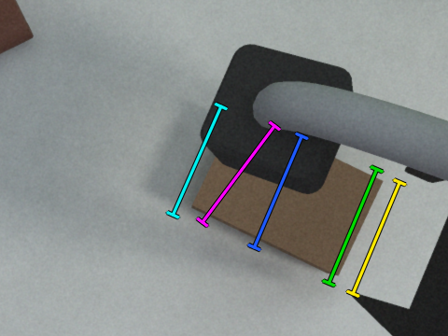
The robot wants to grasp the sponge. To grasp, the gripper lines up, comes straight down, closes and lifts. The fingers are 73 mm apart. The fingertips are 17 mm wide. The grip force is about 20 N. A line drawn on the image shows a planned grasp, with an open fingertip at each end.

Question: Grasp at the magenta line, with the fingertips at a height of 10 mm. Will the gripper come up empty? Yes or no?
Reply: No
